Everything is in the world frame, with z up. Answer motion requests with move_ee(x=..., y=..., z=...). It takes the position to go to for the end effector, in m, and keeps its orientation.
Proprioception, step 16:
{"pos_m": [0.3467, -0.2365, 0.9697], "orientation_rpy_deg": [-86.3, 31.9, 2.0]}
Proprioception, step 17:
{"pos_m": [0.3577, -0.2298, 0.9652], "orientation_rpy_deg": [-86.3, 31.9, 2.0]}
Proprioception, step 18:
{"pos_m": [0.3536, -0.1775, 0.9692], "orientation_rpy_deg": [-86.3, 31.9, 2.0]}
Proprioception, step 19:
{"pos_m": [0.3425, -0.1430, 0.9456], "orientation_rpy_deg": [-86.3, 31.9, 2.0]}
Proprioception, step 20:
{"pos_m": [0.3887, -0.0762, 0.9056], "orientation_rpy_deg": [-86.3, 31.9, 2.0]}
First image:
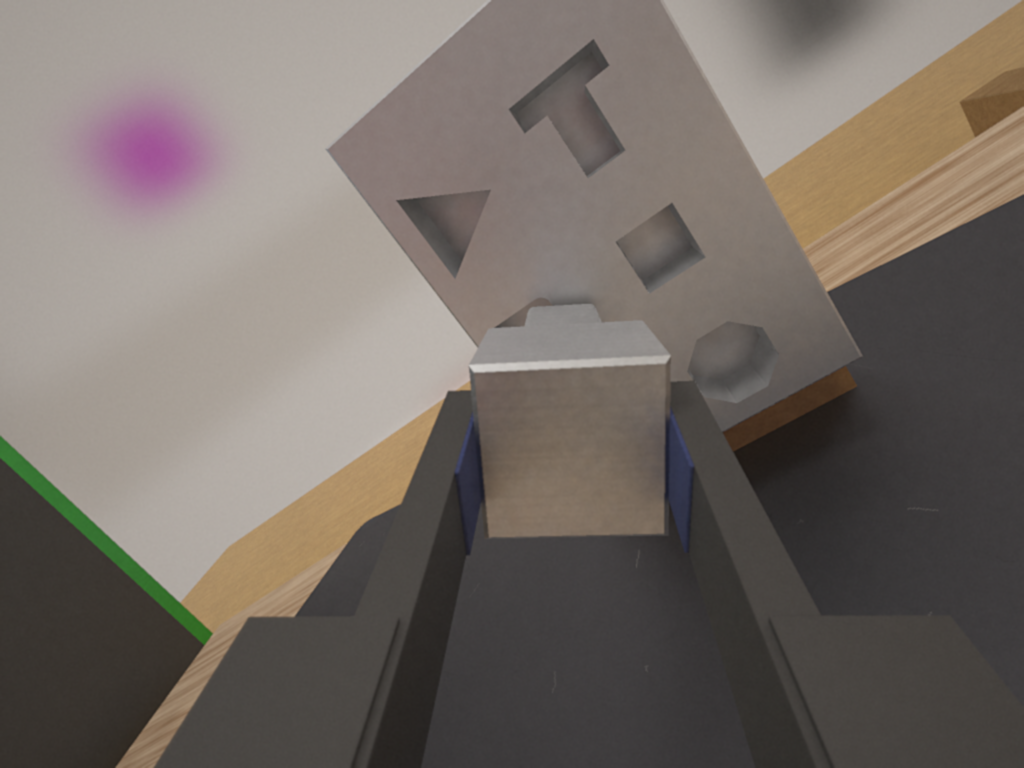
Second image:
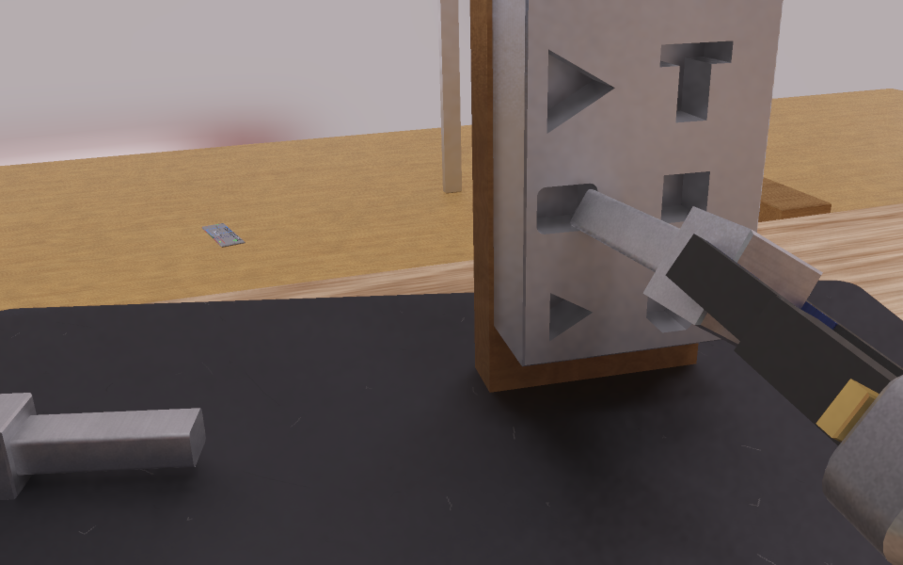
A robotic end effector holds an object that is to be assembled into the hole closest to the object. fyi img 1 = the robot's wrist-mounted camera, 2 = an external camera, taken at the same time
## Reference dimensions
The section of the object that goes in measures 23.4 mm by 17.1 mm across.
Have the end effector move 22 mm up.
move_ee(x=0.3887, y=-0.0762, z=0.9276)

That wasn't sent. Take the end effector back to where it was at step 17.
move_ee(x=0.3577, y=-0.2298, z=0.9652)

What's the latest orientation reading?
[-86.3, 31.9, 2.0]
